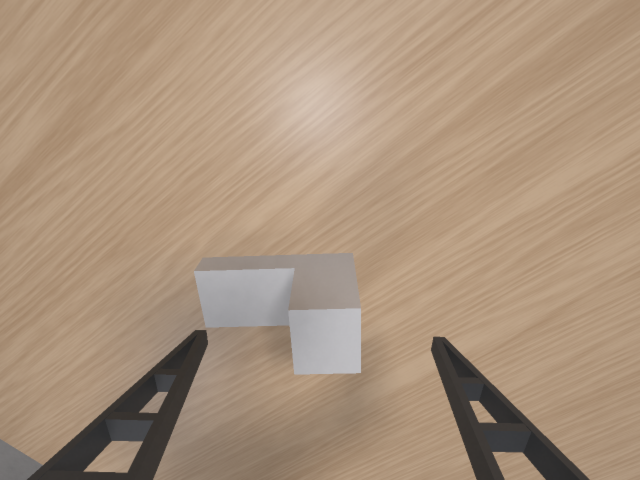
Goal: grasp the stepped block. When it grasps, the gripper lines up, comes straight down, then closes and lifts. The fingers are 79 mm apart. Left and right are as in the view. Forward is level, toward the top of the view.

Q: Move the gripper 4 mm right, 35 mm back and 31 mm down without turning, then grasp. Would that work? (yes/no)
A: no
